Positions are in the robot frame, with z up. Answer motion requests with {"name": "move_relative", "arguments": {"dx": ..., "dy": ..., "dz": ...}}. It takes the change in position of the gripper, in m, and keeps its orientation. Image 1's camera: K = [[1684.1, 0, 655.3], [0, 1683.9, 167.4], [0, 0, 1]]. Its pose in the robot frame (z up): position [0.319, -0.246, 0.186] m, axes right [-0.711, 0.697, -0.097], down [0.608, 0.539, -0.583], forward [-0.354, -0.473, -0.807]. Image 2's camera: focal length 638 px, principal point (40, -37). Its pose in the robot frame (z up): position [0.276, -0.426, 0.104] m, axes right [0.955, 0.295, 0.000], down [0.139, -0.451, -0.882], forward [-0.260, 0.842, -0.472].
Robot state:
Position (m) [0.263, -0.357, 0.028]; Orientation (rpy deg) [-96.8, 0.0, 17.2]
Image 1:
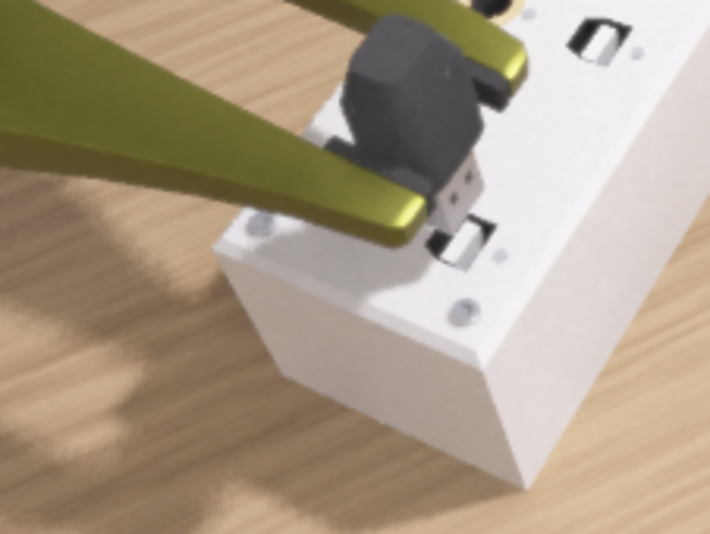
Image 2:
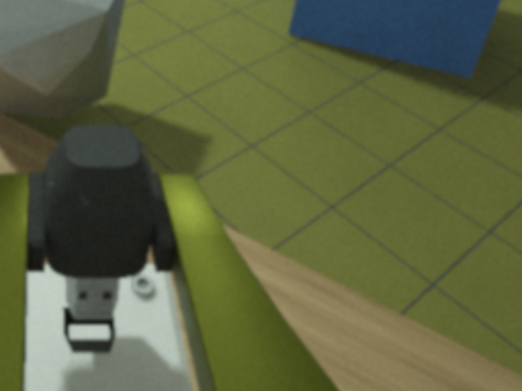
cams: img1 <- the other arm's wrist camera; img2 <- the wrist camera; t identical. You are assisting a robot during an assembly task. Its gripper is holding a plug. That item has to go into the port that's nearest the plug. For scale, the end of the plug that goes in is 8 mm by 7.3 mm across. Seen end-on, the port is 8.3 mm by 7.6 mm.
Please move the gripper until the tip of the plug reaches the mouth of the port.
{"name": "move_relative", "arguments": {"dx": 0.000, "dy": 0.000, "dz": -0.008}}
